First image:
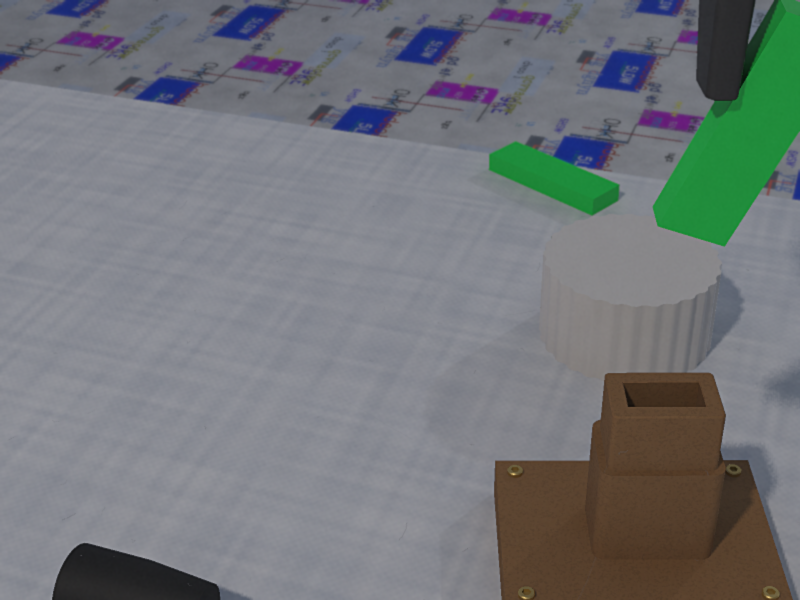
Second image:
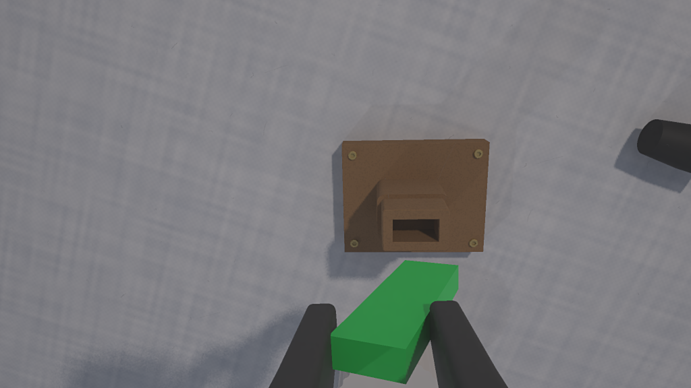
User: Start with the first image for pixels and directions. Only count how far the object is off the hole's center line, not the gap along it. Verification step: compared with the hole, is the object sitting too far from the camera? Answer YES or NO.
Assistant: NO
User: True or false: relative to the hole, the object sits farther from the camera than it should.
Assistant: False
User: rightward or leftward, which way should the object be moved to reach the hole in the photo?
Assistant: leftward
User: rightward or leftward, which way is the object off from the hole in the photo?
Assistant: rightward
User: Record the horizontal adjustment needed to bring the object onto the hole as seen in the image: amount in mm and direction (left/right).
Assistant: 0.7 mm left
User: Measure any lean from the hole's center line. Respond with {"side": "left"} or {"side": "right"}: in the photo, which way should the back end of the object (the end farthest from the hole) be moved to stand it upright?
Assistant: {"side": "left"}
